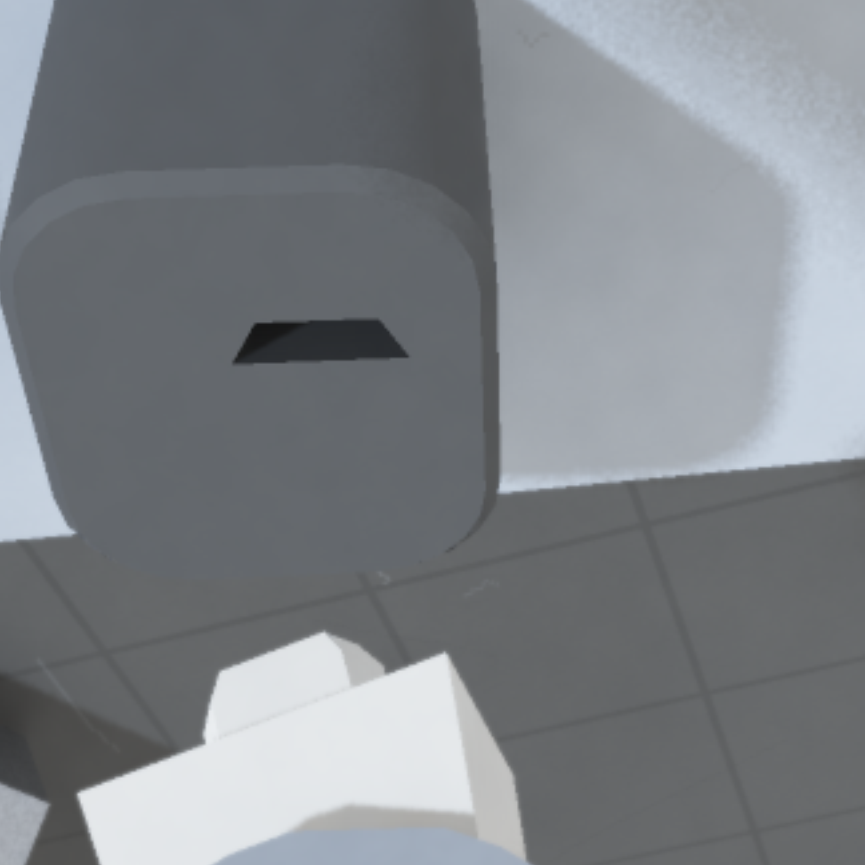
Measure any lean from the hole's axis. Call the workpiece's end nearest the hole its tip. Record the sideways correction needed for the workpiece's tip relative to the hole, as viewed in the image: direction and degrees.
Right, 13°
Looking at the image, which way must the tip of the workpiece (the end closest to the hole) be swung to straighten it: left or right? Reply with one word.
right
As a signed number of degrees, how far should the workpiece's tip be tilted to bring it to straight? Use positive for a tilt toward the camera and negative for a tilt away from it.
-3°
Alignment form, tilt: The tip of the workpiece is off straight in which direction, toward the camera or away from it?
The tip is off straight by 3° toward the camera.
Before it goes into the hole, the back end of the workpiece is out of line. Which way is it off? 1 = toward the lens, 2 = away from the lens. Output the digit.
2
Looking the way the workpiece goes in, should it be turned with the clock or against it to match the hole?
With it
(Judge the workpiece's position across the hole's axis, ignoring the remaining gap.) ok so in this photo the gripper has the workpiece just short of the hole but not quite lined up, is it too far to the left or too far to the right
too far to the left
